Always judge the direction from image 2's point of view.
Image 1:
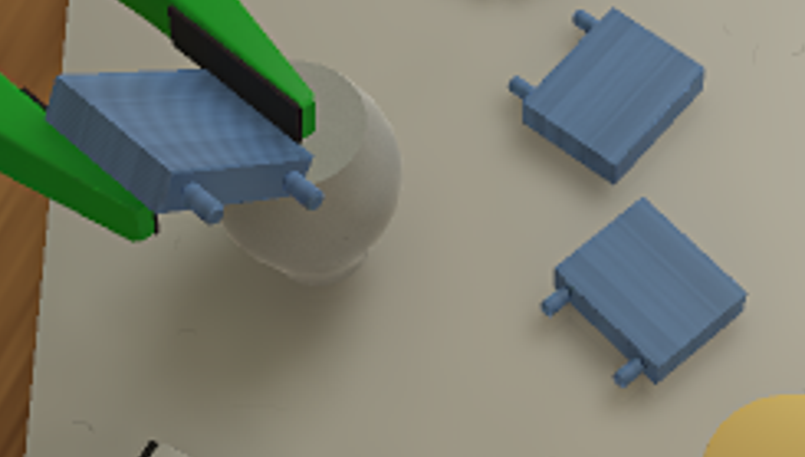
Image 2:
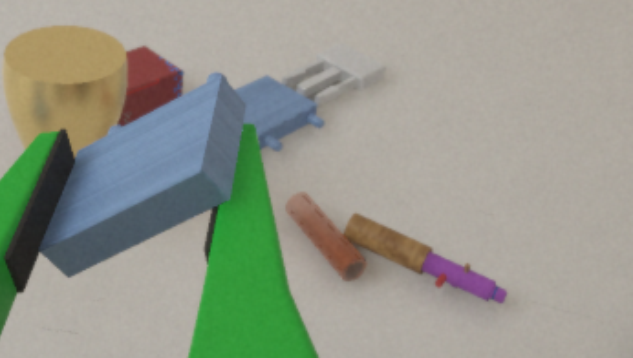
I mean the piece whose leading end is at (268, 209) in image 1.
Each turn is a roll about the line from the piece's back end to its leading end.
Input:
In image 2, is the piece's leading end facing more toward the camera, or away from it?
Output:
Away
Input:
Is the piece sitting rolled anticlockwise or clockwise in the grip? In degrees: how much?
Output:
Anticlockwise, 27.9°
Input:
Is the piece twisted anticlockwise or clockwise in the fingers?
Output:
Anticlockwise
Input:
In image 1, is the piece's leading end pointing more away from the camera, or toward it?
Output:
Toward
